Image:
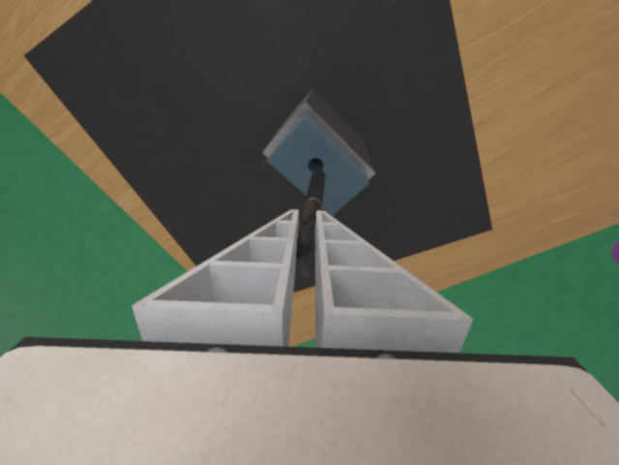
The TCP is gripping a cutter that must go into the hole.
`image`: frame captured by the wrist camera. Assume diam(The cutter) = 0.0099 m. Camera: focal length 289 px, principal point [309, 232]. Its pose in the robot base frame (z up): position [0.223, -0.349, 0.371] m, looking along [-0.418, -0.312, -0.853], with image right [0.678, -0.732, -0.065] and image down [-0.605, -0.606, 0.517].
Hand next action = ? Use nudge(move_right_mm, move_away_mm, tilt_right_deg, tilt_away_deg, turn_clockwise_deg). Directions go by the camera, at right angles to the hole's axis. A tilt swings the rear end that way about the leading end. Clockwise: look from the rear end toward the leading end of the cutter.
nudge(-2.8, 3.0, 1, -3, 0)
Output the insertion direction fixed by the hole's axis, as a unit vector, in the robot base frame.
[0.00, 0.00, -1.00]
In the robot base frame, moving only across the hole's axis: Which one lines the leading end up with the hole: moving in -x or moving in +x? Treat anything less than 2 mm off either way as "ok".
-x
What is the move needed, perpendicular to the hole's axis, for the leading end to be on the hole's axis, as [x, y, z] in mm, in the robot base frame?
[-4.0, 0.4, 0.0]
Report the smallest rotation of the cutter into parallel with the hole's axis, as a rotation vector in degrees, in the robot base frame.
[-1, 3, 0]
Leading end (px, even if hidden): [318, 175]
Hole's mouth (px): [315, 165]
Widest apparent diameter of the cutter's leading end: 12 px
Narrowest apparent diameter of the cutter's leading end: 11 px
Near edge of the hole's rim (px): [316, 157]
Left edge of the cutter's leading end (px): [312, 174]
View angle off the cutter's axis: 23°
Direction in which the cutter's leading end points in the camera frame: [0.09, -0.56, 0.82]
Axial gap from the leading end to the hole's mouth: 29.6 mm
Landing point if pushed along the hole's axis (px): [319, 162]
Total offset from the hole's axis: 4.1 mm
